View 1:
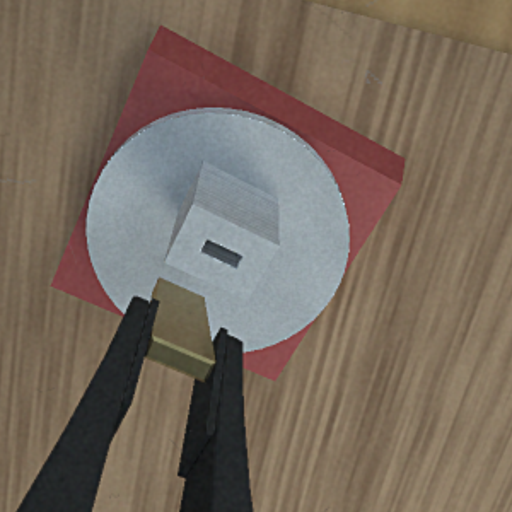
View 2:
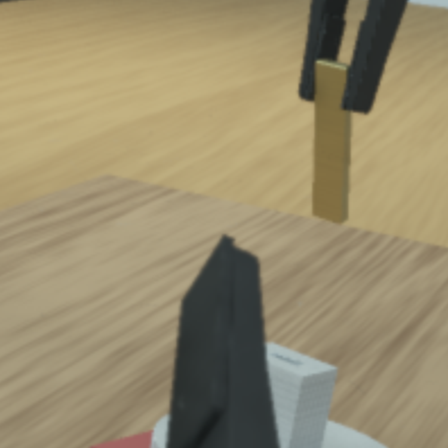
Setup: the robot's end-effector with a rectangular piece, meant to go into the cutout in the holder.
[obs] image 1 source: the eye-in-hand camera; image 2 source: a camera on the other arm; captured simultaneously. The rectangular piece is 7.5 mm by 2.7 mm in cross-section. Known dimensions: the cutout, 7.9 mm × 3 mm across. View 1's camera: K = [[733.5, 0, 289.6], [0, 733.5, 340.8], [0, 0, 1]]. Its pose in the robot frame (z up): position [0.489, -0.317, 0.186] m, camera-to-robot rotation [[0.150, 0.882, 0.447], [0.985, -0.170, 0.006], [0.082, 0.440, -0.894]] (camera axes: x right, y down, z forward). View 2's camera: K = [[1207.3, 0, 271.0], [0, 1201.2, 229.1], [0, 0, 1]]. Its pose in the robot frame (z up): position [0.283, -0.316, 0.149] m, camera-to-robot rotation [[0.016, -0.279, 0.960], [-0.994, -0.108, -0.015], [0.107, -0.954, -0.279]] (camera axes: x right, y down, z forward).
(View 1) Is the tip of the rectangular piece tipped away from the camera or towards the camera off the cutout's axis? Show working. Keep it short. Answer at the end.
Tip at [178, 294]
30 mm back along its center line: [179, 348]
If it were straight, that would be at [151, 416]
The difference has a component of 64.1 px towards the camera
At about 6.93 px/mm, that's 64.1 / 6.93 = 9.2 mm
Its back end leans asin(9.2 / 30) = 18° that way, so its tip points away from the camera
Answer: Away
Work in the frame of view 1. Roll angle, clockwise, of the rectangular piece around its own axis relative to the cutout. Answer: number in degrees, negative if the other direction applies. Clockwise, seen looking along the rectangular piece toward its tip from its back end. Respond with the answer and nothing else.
-1
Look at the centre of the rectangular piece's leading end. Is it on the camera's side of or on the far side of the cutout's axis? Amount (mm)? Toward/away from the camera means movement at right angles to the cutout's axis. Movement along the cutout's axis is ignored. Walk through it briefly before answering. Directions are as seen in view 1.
View 1: tip at [178, 294], cutout at [221, 254]
View 2: tip at [329, 218], cutout at [286, 359]
Let g be the gap along the axis, d the offset away from view 1's camera, and s the offset to the right in view 1
s ≈ -6.2 mm
In view 1 it looks 6.9 mm out along the axis: 0.44 g + 0.9 d + 0.04 s = 6.9
In view 2 it looks 31.0 mm out along the axis: 0.96 g + 0.27 d + 0.08 s = 31.0
Solving: g = 35.4 mm, d = -9.4 mm
Answer: Camera's side, 9.4 mm
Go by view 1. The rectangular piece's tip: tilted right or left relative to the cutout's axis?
Left
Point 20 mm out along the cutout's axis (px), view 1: [215, 303]
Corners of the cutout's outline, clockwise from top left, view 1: [206, 239], [242, 256], [235, 268], [200, 252]
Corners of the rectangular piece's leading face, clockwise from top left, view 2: [311, 216], [319, 212], [347, 221], [340, 225]
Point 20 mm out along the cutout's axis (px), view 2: [303, 274]
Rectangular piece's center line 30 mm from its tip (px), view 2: [334, 85]
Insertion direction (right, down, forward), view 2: [-0.18, 0.97, 0.18]
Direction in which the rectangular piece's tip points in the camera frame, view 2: [-0.01, 0.90, 0.44]
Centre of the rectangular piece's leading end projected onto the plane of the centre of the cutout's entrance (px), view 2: [298, 375]
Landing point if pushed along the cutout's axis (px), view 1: [197, 205]
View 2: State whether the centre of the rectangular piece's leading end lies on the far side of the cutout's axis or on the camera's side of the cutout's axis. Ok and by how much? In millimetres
Camera's side, 10.7 mm
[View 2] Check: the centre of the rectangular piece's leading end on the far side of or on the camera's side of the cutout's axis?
Camera's side
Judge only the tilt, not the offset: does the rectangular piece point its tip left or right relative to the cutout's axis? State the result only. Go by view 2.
Right
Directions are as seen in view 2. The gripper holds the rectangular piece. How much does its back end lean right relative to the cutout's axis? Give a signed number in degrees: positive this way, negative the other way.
-9
